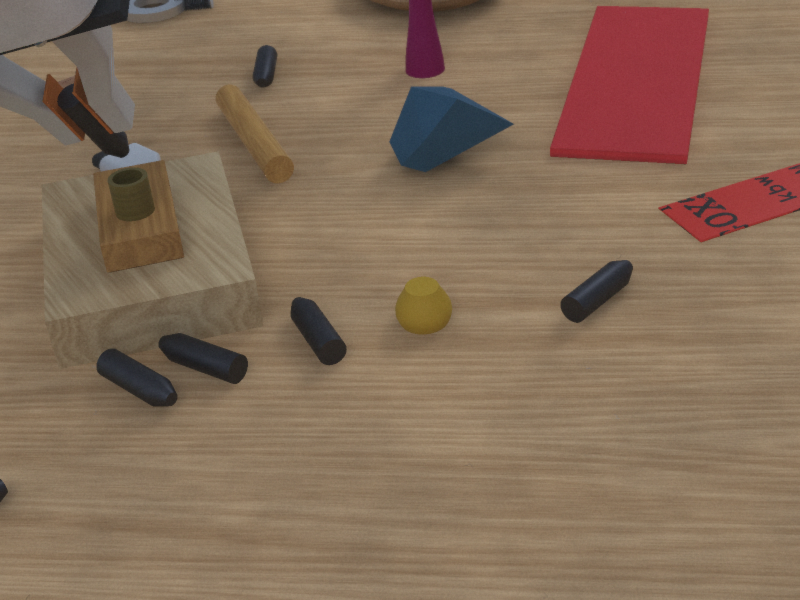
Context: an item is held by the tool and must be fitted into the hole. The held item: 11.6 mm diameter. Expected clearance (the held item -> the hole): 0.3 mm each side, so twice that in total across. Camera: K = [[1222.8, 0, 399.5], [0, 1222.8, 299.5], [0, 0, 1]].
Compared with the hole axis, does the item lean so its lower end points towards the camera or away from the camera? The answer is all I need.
Away
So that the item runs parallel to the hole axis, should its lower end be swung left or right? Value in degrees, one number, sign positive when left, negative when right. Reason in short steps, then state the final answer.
Lower end at [123, 152]
30 mm back along its center line: [81, 108]
If it were straight, that would be at [107, 83]
The difference has a component of 30.1 px left
At about 2.67 px/mm, that's 30.1 / 2.67 = 11.3 mm
Its tail end leans asin(11.3 / 30) = 22° that way, so its lower end points right
Answer: 22
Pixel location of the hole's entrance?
[127, 177]
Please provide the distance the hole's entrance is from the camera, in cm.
50.8 cm
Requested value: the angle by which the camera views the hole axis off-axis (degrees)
62°
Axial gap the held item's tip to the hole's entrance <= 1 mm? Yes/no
No
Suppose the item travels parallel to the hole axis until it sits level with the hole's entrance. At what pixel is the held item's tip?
[128, 175]
